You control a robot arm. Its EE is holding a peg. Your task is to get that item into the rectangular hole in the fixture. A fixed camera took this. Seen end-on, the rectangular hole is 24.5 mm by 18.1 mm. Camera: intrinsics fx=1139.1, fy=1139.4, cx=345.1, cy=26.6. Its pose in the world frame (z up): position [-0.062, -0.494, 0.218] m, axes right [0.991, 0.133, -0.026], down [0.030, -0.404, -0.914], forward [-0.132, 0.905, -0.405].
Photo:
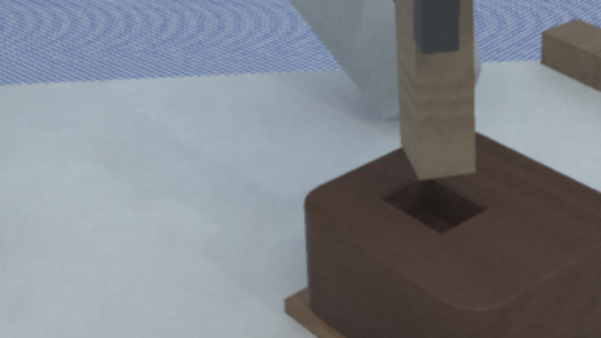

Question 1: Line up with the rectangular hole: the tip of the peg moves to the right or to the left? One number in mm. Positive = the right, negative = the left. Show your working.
Tip at x=437, y=157, rectangular hole at x=433, y=201
Gap along the axis ≈ 15.7 mm
Pushed straight in, it lands at x=436, y=205
Its miss has a component of 3.1 px to the right
Scale that way ≈ 3.53 px/mm
Offset = 3.1 / 3.53 = 0.9 mm
Answer: -0.9

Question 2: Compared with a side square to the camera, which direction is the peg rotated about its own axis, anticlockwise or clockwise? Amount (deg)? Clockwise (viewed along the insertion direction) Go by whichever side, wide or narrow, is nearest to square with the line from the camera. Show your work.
Across its tip, its midline runs from x=409, y=161 to x=463, y=153
Square to the camera, that would run from x=409, y=157 to x=465, y=156
So it's rolled about 15° anticlockwise
Answer: anticlockwise, 15°

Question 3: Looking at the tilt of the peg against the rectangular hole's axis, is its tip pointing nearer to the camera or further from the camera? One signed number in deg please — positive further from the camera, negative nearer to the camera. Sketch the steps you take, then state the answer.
Tip at x=437, y=157
20 mm back along its center line: x=435, y=92
If it were straight, that would be at x=437, y=93
The difference has a component of 0.9 px further from the camera
At about 1.69 px/mm, that's 0.9 / 1.69 = 0.5 mm
Its rear end leans asin(0.5 / 20) = 1° that way, so its tip points nearer to the camera
Answer: -1

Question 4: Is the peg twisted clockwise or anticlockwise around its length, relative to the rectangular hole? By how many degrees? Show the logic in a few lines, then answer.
Across its tip, its midline runs from x=409, y=161 to x=463, y=153
Matched to the rectangular hole, that would run from x=416, y=167 to x=456, y=147
So it's rolled about 29° clockwise
Answer: clockwise, 29°

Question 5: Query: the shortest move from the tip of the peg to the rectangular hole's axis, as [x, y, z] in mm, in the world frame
[-1.0, 2.0, 0.0]

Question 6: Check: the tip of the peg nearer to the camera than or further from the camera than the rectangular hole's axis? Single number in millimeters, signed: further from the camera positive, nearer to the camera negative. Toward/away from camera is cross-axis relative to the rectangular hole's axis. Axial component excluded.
-2.1

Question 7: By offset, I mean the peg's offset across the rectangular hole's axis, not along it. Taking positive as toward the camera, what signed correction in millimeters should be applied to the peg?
-2.1 mm

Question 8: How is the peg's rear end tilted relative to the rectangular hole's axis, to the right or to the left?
left

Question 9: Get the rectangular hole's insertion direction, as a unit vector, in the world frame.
[0.00, 0.00, -1.00]
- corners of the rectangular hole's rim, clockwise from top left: x=381, y=195, x=426, y=173, x=487, y=206, x=441, y=231
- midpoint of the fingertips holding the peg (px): x=421, y=20
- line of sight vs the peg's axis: 61°
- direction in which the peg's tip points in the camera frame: [0.05, 0.92, 0.38]
